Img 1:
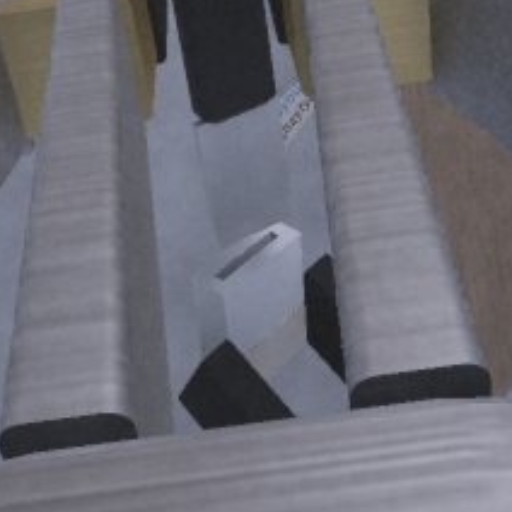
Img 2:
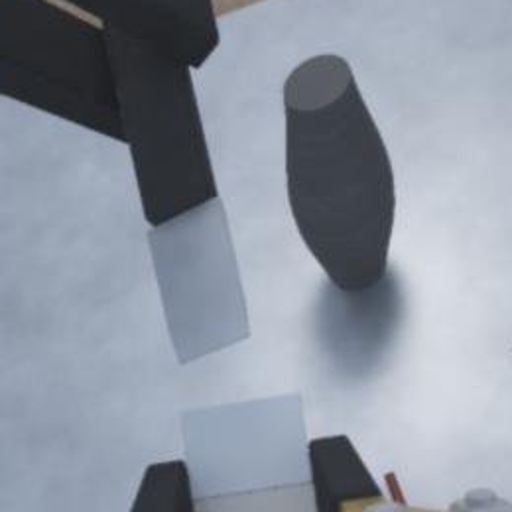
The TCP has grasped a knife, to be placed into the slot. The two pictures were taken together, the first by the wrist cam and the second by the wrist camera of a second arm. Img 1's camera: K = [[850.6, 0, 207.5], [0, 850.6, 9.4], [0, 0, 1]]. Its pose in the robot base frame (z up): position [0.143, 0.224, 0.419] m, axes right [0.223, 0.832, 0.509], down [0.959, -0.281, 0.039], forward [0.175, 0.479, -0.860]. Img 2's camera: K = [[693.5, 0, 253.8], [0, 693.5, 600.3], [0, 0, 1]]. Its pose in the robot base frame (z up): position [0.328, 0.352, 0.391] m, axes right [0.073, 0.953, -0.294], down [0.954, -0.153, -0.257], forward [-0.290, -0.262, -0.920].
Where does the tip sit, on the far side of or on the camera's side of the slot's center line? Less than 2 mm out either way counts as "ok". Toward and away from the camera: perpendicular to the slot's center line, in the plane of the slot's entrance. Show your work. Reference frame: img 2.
Img 2: tip at (214, 350), slot at (240, 409)
Img 1: tip at (255, 232), slot at (247, 254)
Let g be the gap along the axis, d the offset away from img 2's camera, and s the offset to the right in img 2
s ≈ -4.2 mm
In img 2 it looks 13.6 mm out along the axis: 0.95 g - 0.32 d = 13.6
In img 1 it looks 2.2 mm across the axis (right is positive): -0.73 d + 0.68 s = 2.2
Solving: g = 12.0 mm, d = -6.9 mm
=> camera's side
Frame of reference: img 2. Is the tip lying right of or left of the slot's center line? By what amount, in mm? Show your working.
Tip at (214, 350), slot at (240, 409)
Gap along the axis ≈ 12.0 mm
Pushed straight in, it lands at (221, 402)
Its miss has a component of 18.1 px left
Scale that way ≈ 4.31 px/mm
Offset = 18.1 / 4.31 = 4.2 mm
=> left, 4.2 mm
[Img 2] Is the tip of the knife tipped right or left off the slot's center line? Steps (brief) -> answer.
Tip at (214, 350)
50 mm back along its center line: (167, 146)
If it were straight, that would be at (184, 142)
The difference has a component of 16.7 px left
At about 4.3 px/mm, that's 16.7 / 4.3 = 3.9 mm
Its back end leans asin(3.9 / 50) = 4° that way, so its tip points right
=> right
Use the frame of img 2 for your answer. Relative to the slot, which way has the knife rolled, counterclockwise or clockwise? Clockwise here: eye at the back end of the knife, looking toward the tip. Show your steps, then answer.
Across its tip, its midline runs from (180, 364) to (249, 336)
Matched to the slot, that would run from (176, 359) to (252, 341)
So it's rolled about 20° clockwise
=> clockwise
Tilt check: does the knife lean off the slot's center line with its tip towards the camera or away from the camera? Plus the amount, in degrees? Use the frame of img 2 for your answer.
0 degrees
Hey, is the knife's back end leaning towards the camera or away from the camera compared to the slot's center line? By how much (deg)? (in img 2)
0 degrees
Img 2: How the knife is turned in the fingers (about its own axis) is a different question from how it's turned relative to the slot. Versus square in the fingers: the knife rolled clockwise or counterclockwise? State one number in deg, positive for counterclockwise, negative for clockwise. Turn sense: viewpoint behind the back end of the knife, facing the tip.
25
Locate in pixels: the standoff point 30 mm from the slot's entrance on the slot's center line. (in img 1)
(237, 145)
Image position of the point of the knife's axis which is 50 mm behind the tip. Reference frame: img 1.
(224, 35)
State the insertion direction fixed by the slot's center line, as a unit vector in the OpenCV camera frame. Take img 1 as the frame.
[0.09, 0.92, 0.38]
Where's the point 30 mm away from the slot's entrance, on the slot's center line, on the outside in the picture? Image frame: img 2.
(223, 287)
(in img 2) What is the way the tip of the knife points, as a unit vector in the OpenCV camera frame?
[0.22, 0.97, -0.06]
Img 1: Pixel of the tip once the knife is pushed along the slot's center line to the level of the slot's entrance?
(259, 275)
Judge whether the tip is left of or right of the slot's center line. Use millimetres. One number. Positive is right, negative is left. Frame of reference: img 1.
2.3
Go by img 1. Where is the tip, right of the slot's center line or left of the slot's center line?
right
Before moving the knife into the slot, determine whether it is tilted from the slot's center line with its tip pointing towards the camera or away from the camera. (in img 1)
away
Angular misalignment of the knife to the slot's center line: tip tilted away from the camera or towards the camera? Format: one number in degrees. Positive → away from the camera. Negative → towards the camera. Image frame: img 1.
3
